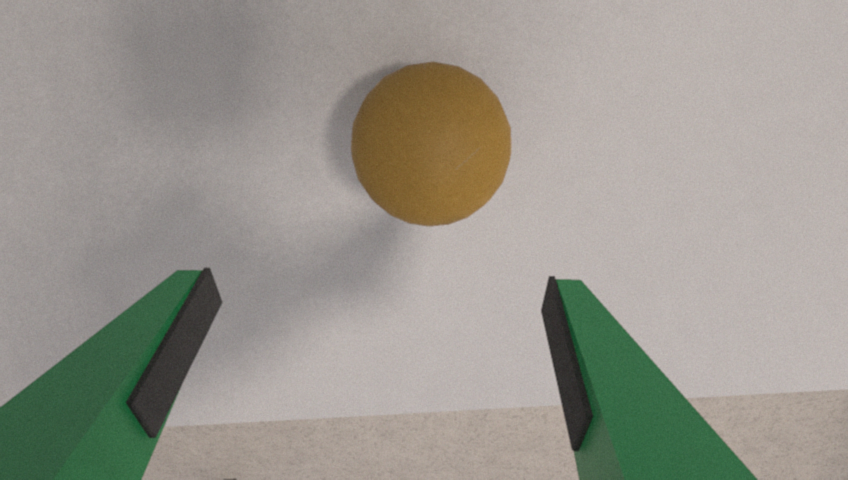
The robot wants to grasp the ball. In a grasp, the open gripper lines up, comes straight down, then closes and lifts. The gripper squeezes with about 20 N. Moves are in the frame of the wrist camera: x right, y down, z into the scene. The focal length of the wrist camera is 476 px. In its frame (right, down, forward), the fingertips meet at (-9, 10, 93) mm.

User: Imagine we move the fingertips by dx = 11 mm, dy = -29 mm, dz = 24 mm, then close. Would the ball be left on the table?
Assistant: Yes.

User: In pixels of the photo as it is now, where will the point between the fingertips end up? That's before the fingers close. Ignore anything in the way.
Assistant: (434, 159)

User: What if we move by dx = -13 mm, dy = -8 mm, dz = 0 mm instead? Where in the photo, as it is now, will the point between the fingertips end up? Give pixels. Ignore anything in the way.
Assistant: (312, 249)

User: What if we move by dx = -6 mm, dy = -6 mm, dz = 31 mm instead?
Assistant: (365, 254)

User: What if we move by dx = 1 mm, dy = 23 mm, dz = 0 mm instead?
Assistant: (384, 404)

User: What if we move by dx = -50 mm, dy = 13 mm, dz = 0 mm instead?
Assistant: (123, 357)

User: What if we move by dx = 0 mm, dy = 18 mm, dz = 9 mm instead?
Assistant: (383, 368)

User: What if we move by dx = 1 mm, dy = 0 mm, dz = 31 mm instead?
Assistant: (393, 276)
